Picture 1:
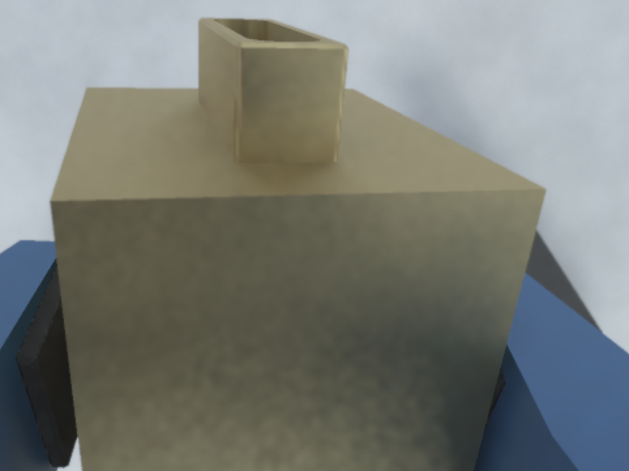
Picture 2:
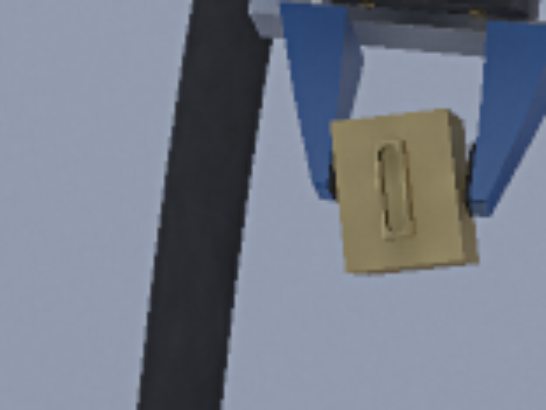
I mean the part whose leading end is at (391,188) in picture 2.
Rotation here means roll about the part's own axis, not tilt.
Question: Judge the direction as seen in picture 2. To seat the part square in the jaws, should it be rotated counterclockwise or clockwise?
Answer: Clockwise
